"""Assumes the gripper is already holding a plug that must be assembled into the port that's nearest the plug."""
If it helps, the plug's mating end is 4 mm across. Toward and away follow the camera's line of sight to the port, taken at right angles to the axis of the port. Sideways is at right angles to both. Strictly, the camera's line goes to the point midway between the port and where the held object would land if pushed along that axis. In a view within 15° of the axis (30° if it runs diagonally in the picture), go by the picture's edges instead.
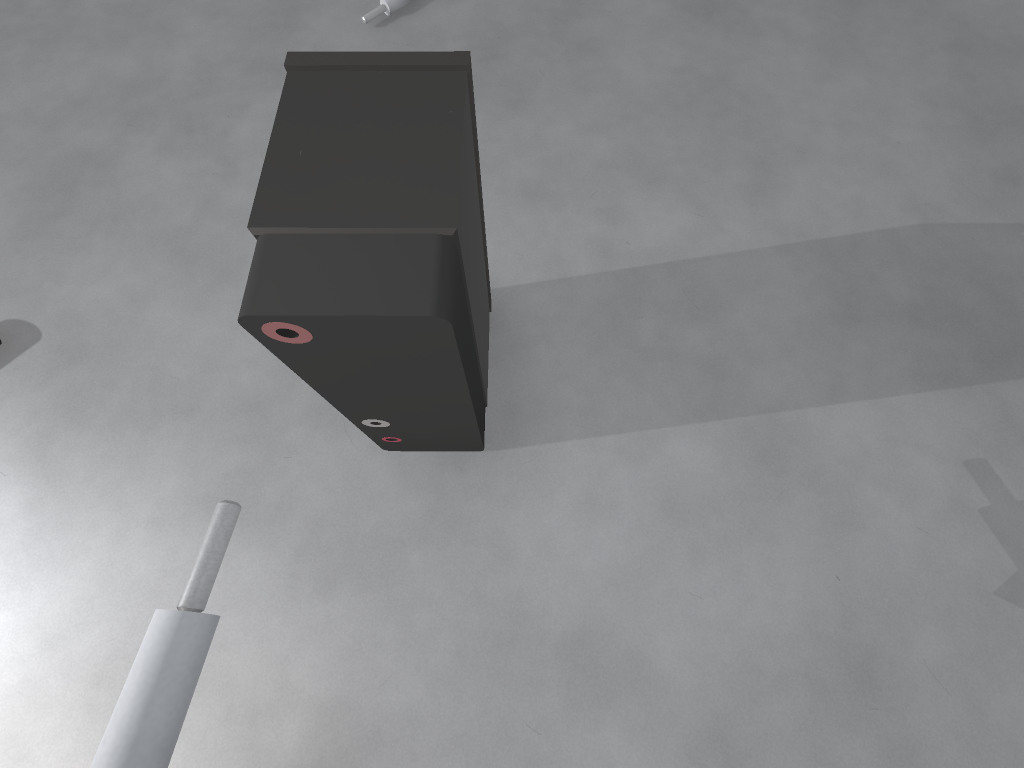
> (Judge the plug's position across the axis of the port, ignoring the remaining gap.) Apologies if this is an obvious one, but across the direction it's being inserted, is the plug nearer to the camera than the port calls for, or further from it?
further

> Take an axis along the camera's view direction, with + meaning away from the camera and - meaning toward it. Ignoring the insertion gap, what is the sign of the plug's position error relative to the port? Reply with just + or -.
+

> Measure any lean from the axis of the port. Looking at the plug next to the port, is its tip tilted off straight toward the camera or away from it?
Its tip is tilted off away from the camera.

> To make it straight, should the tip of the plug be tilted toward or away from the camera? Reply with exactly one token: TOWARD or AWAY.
TOWARD

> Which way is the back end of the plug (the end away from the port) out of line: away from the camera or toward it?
Toward it

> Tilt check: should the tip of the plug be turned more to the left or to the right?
left

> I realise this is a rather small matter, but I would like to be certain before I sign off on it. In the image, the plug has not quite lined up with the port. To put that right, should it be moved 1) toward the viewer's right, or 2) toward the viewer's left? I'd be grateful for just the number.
1

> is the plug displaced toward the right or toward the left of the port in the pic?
toward the left
